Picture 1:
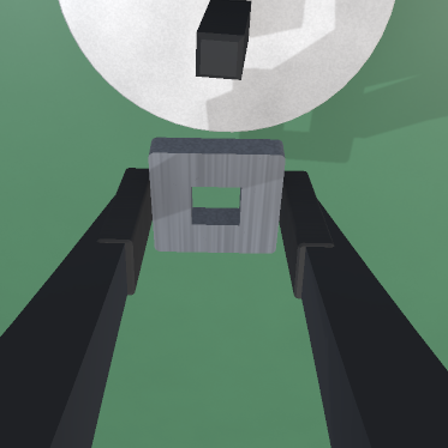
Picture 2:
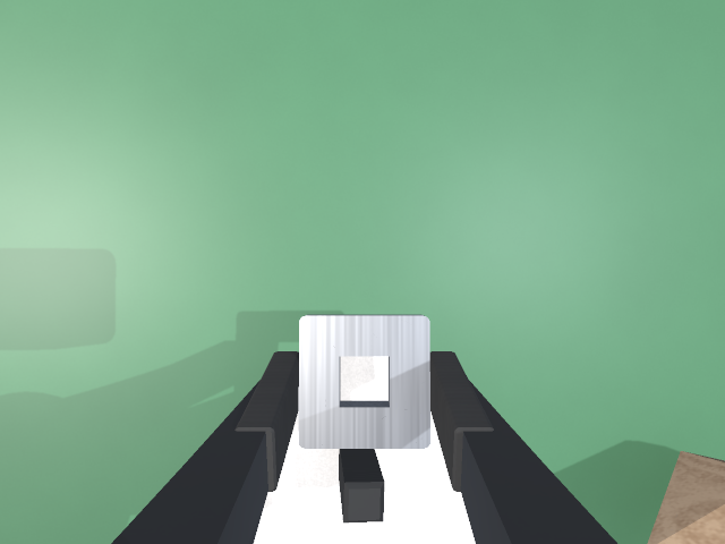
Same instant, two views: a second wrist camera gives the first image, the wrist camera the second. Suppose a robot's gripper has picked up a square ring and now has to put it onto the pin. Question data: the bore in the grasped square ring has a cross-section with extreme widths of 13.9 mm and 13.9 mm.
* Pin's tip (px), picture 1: (218, 58)
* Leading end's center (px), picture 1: (216, 189)
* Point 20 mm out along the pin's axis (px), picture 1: (209, 91)
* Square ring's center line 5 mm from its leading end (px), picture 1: (216, 200)
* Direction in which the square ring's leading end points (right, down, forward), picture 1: [0.02, -0.59, 0.80]
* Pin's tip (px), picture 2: (364, 504)
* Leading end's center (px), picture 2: (364, 376)
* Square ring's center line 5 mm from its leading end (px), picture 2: (364, 379)
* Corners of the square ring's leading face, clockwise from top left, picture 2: (302, 314), (426, 314), (426, 439), (302, 439)
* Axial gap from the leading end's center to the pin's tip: 3.0 mm
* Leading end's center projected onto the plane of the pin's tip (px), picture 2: (363, 374)
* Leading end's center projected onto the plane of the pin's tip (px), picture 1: (217, 183)
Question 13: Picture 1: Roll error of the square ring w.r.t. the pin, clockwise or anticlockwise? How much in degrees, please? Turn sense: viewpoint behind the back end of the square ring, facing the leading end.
1° anticlockwise
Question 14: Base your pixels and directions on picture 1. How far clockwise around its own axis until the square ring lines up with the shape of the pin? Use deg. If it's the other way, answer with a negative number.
1
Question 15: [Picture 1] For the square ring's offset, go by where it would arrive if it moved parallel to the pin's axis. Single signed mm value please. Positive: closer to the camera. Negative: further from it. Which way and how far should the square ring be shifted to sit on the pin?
38.5
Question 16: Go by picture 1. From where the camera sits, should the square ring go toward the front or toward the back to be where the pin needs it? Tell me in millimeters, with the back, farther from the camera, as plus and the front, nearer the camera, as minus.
-38.5 mm
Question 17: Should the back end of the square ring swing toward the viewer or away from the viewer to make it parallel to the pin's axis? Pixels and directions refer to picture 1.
Toward
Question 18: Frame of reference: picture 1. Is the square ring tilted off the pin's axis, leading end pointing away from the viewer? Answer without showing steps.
No
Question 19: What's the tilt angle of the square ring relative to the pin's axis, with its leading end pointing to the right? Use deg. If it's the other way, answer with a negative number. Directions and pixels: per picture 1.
-6
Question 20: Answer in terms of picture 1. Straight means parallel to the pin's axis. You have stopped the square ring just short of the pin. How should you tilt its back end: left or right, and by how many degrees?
Left, 6°
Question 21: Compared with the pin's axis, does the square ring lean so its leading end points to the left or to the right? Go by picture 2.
Right
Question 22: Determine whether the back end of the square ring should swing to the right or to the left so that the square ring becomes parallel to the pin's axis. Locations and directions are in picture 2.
Right
